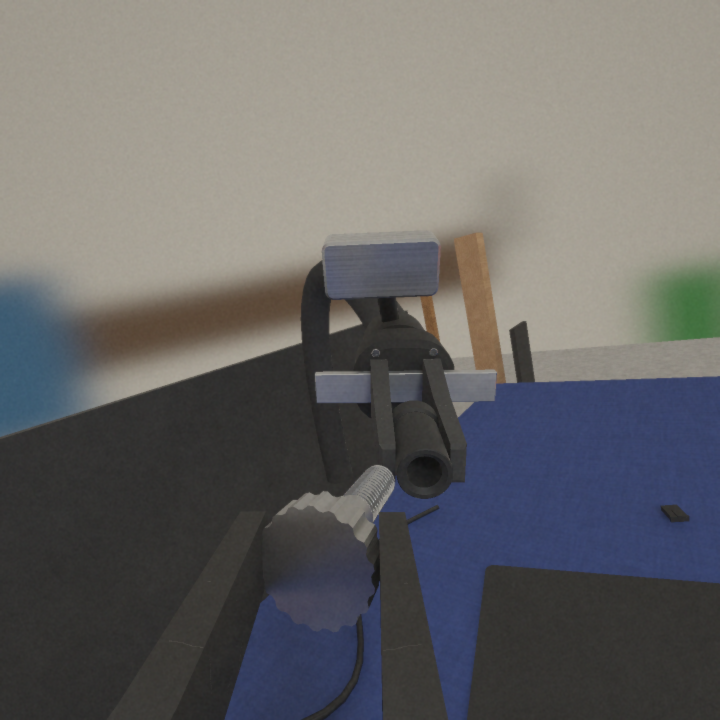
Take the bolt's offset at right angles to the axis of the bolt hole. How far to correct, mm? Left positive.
-16.4 mm

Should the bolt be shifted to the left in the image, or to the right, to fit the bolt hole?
It should be shifted to the right.

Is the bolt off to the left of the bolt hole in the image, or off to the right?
It's off to the left.

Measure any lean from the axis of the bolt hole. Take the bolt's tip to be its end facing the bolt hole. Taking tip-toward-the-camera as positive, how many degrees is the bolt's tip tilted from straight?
-13 degrees

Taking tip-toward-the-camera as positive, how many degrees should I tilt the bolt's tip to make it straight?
13 degrees

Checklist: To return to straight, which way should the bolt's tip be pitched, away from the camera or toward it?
The tip should be pitched 13° toward the camera.

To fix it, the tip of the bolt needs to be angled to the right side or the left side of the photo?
It needs to be angled to the left side.

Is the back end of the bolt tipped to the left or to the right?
left
